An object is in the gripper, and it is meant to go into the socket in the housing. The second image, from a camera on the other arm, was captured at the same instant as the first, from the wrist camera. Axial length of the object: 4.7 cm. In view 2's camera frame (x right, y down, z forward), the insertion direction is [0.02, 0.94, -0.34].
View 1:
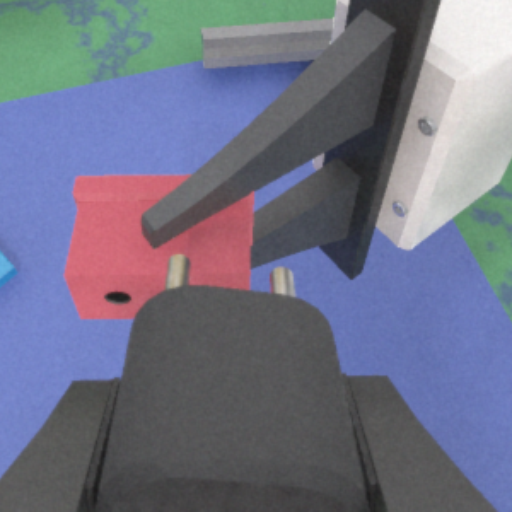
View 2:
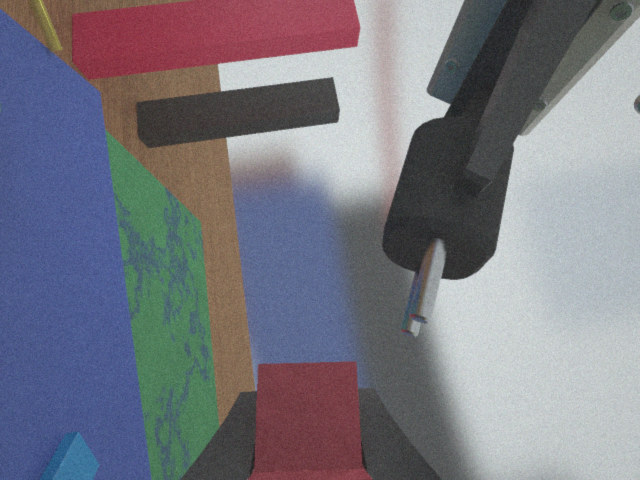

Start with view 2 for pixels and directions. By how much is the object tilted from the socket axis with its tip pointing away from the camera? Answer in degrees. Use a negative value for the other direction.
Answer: -3
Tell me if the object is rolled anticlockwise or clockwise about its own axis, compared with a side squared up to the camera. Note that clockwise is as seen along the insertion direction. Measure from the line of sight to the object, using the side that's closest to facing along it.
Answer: anticlockwise
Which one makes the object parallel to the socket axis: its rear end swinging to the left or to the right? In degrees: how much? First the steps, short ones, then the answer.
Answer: Tip at (413, 328)
30 mm back along its center line: (442, 211)
If it were straight, that would be at (399, 204)
The difference has a component of 42.7 px to the right
At about 4.09 px/mm, that's 42.7 / 4.09 = 10.4 mm
Its rear end leans asin(10.4 / 30) = 20° that way, so its tip points to the left
Answer: 20° left
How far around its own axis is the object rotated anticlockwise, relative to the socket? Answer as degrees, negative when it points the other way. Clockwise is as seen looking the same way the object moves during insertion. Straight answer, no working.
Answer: -9
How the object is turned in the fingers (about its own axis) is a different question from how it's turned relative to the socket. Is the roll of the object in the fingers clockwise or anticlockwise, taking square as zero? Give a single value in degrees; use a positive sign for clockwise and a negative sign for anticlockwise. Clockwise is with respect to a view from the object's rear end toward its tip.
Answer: 9
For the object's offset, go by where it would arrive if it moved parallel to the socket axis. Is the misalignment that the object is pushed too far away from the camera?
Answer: No
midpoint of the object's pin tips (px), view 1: (230, 268)
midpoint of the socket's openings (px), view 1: (161, 297)
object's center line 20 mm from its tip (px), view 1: (230, 353)
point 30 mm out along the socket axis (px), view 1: (149, 449)
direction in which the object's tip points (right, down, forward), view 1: [-0.02, -0.41, 0.91]
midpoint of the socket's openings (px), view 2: (307, 363)
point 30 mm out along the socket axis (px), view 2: (306, 250)
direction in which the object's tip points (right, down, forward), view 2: [-0.33, 0.88, -0.33]
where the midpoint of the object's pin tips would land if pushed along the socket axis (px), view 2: (416, 359)
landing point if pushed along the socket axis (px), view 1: (230, 237)
